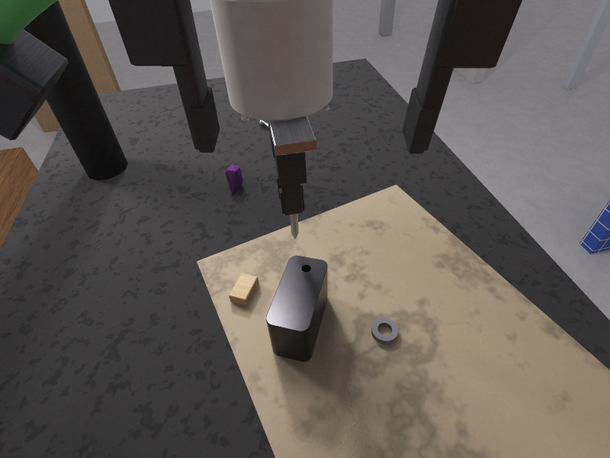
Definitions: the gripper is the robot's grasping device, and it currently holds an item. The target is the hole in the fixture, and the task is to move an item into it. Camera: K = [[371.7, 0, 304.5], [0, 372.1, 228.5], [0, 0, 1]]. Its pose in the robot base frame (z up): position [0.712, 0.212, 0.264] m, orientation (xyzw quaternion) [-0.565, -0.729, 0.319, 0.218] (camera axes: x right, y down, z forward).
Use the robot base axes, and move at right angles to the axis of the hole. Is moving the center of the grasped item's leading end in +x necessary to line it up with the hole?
Yes
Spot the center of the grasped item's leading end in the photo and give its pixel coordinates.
(295, 238)
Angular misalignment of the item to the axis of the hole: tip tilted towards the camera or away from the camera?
Away
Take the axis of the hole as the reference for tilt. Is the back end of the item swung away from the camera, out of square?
No
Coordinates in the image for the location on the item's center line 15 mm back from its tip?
(294, 227)
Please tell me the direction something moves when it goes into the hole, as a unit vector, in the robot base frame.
[0.00, 0.00, -1.00]
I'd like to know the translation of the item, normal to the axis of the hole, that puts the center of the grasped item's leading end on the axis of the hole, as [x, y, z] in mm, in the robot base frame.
[17.0, 13.1, 0.0]
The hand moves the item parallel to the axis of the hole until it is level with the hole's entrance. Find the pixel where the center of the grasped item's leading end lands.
(296, 249)
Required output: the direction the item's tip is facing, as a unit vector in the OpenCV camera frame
[0.01, 0.60, 0.80]
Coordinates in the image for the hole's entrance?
(306, 268)
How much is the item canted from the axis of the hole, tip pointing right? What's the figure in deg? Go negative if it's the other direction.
-1
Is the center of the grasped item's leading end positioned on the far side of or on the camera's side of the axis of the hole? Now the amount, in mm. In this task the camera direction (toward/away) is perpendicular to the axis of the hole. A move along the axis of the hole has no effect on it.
20 mm to the far side
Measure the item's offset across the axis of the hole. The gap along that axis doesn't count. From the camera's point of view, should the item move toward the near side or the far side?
Toward the near side.
